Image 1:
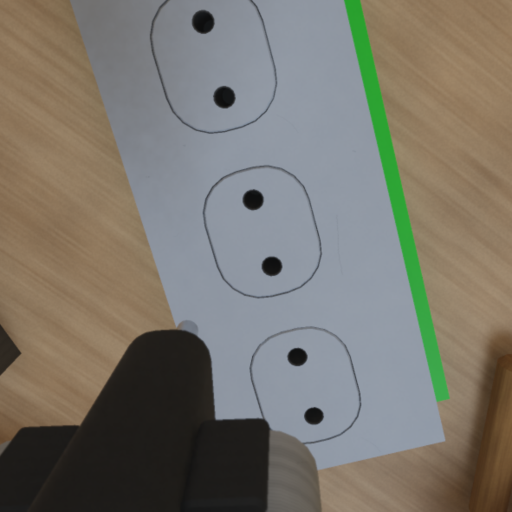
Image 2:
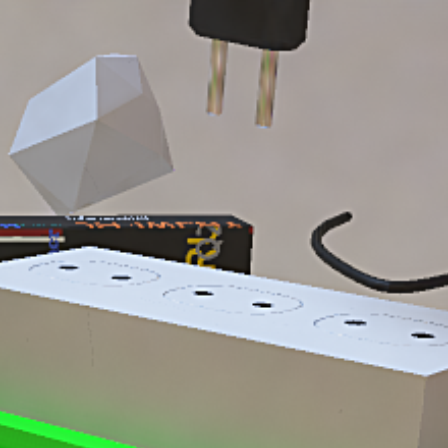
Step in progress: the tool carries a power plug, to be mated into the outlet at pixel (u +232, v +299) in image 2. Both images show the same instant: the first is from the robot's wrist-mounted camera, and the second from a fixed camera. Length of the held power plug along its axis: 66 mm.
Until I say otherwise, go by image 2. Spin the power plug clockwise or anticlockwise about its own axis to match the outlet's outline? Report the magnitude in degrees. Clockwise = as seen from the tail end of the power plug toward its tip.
12 degrees anticlockwise

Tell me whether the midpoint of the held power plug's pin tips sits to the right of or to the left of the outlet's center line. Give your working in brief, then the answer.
Tip at (238, 120), outlet at (232, 299)
Gap along the axis ≈ 41.5 mm
Pushed straight in, it lands at (227, 282)
Its miss has a component of 6.8 px to the left
Scale that way ≈ 3.76 px/mm
Offset = 6.8 / 3.76 = 1.8 mm
=> Left

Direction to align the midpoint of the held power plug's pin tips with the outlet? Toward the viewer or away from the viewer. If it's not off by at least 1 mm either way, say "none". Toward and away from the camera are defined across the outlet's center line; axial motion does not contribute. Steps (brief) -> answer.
Image 2: tip at (238, 120), outlet at (232, 299)
Image 1: tip at (191, 374), outlet at (262, 233)
Let g be the gap along the axis, d the offset away from image 2's camera, and s the offset to the right in image 2
s ≈ -1.8 mm
In image 2 it looks 45.1 mm out along the axis: 0.98 g + 0.2 d = 45.1
In image 1 it looks 29.9 mm out along the axis: 0.27 g + 0.8 d - 0.54 s = 29.9
Solving: g = 41.5 mm, d = 22.2 mm
=> Toward

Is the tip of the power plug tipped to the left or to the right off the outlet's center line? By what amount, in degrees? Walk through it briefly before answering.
Tip at (238, 120)
20 mm back along its center line: (245, 37)
If it were straight, that would be at (243, 37)
The difference has a component of 1.9 px to the right
At about 3.92 px/mm, that's 1.9 / 3.92 = 0.5 mm
Its tail end leans asin(0.5 / 20) = 1° that way, so its tip points to the left
=> 1 degree left

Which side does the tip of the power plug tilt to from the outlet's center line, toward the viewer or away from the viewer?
Away

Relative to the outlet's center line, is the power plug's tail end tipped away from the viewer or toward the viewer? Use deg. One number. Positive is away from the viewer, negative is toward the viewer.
-3
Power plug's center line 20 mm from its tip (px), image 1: (174, 428)
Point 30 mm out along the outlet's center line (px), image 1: (258, 270)
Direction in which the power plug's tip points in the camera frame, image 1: [-0.01, -0.15, 0.99]
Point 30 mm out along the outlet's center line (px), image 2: (241, 178)
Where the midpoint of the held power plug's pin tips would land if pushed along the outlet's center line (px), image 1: (214, 297)
